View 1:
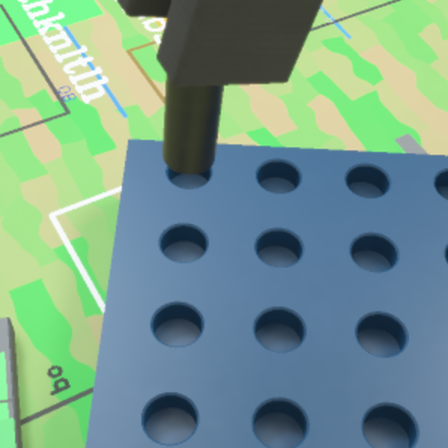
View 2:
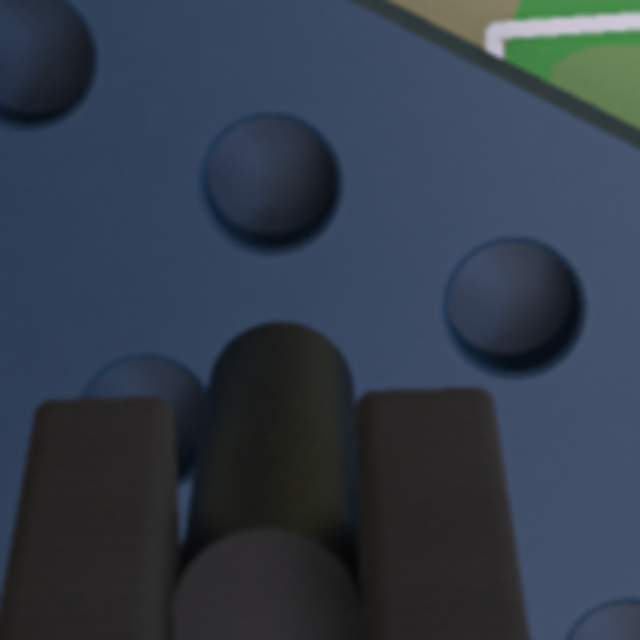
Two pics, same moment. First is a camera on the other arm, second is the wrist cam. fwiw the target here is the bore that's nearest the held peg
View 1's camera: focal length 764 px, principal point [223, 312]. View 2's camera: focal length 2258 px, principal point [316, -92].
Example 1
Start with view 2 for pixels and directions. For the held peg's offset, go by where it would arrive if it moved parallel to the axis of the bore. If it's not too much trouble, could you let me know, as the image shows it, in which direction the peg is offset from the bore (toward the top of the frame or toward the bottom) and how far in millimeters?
Toward the bottom of the frame, 4.7 mm
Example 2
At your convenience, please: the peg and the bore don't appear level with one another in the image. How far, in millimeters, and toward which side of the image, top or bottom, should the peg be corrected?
Toward the top, 4.7 mm
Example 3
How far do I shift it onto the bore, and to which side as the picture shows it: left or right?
2.0 mm to the left
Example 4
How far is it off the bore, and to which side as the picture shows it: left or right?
2.0 mm to the right
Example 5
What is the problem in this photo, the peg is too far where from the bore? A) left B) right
B
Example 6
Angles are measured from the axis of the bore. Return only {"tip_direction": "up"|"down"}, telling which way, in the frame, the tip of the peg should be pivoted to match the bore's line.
{"tip_direction": "down"}
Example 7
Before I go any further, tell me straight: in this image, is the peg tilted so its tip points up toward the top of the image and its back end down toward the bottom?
Yes
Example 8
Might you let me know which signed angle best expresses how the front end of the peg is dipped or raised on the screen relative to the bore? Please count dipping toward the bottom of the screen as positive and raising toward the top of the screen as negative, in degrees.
-3.8°
